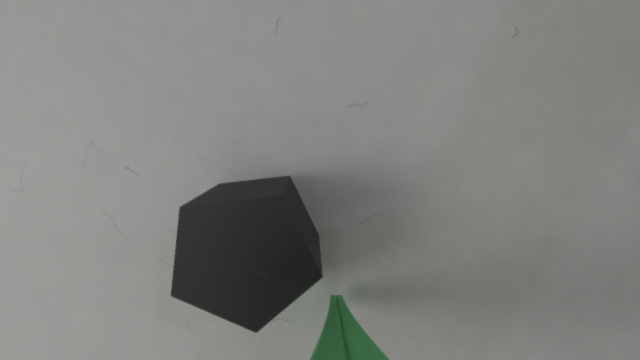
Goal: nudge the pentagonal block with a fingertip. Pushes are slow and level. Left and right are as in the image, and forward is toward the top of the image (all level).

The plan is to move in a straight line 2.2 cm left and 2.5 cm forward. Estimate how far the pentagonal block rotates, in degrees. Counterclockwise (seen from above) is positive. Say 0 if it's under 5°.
0
